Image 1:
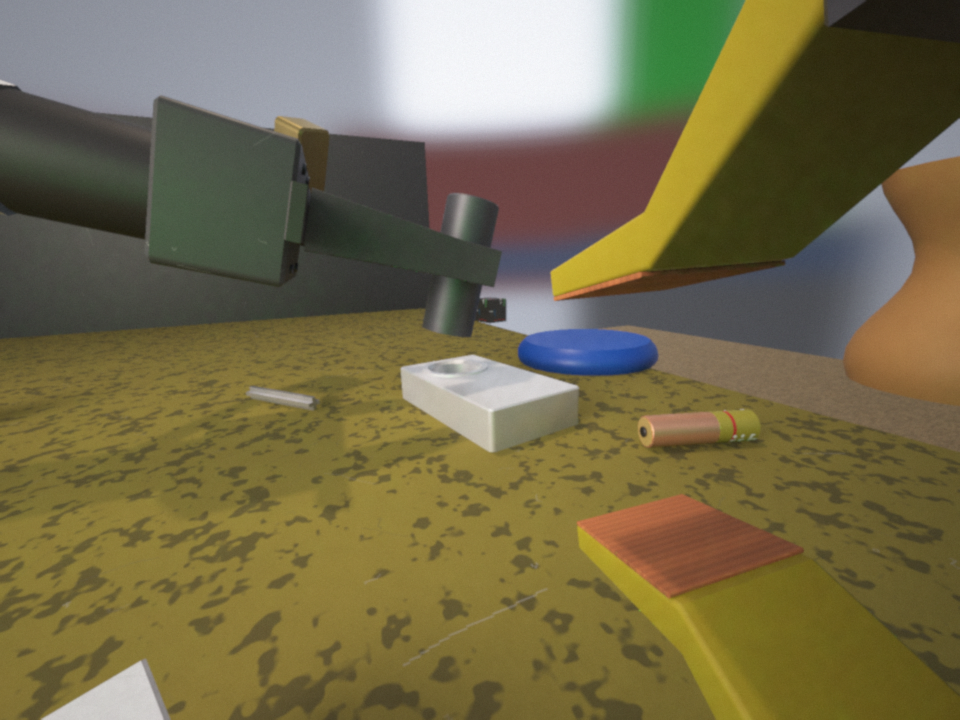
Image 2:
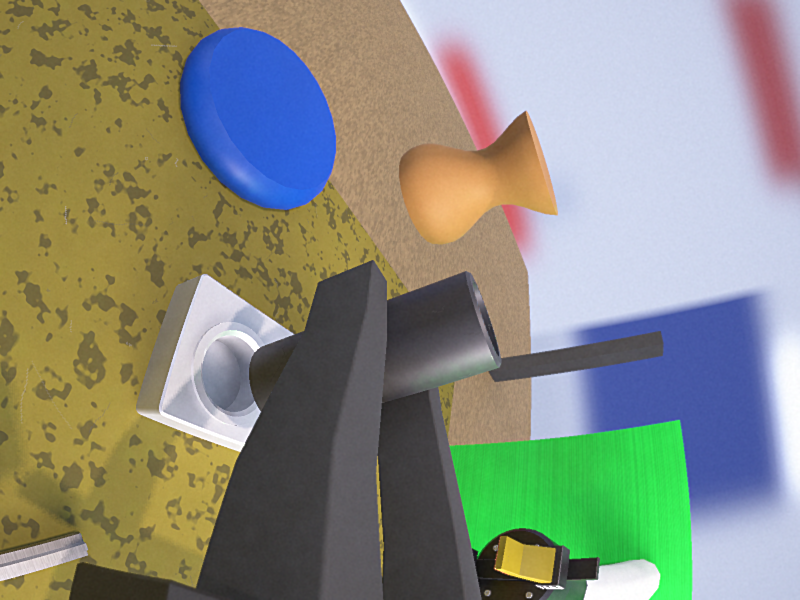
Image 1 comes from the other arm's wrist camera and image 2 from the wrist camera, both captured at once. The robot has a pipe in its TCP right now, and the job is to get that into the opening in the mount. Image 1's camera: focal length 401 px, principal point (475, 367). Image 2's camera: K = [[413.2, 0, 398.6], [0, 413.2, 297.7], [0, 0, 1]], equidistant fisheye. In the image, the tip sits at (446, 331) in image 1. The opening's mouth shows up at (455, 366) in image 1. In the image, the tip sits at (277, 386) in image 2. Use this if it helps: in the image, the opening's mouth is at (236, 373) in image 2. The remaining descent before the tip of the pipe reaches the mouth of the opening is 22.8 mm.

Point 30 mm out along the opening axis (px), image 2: (290, 367)
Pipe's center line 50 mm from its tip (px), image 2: (407, 344)
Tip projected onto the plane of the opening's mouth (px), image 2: (237, 389)
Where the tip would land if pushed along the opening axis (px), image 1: (448, 368)
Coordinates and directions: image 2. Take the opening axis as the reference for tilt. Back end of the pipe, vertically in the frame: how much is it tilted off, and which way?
10°, up
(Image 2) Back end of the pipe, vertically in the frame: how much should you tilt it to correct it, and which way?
10°, down
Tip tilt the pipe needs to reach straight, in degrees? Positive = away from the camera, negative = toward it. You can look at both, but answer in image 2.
+11°
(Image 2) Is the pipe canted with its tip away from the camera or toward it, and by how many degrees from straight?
Tip toward the camera, 11°
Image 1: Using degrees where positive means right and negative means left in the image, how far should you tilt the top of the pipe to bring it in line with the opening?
-14°
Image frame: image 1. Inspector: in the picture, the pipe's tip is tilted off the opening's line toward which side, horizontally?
Left
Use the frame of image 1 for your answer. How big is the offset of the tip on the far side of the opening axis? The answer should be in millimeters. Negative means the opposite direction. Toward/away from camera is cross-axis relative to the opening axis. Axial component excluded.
-4.8
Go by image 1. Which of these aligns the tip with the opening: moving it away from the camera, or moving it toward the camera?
Away
